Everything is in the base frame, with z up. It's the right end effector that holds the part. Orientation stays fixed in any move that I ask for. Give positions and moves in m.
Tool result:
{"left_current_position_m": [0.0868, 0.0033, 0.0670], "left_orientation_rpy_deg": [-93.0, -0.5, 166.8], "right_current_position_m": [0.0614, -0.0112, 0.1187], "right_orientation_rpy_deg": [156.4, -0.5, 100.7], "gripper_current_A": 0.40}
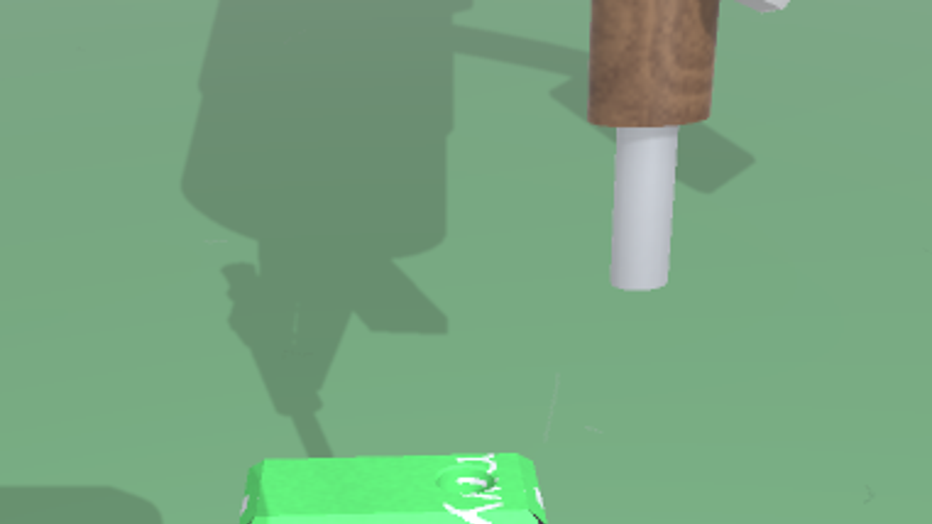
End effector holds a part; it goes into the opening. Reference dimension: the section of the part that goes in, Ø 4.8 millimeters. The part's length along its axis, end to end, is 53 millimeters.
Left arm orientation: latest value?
[-93.0, -0.5, 166.8]
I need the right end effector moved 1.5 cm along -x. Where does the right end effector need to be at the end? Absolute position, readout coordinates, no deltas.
[0.0464, -0.0112, 0.1187]
